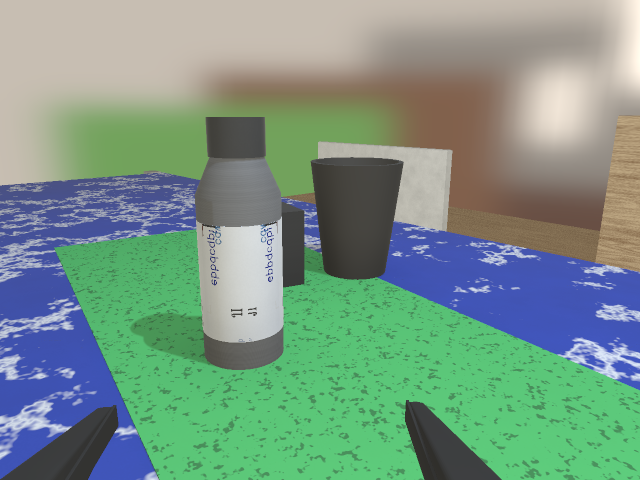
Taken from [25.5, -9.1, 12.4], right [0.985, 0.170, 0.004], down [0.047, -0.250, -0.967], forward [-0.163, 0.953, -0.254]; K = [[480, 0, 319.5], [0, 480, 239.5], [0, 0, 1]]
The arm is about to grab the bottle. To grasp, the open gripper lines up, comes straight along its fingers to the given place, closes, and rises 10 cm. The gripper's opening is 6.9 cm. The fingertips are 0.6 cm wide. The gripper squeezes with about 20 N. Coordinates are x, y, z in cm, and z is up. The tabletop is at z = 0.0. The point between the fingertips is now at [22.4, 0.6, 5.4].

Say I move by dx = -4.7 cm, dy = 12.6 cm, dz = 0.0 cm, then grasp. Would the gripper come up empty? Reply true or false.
false

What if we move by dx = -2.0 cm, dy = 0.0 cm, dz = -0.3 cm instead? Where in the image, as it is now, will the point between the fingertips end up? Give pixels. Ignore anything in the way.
[185, 414]

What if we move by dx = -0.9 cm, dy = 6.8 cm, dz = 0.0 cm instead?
[291, 304]

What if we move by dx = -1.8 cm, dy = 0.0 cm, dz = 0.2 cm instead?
[191, 398]

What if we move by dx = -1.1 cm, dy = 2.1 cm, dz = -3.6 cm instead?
[251, 473]

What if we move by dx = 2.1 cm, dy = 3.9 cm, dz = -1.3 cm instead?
[362, 382]

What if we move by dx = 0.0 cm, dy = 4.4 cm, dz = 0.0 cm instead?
[300, 333]

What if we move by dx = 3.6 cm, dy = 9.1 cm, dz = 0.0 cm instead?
[411, 290]
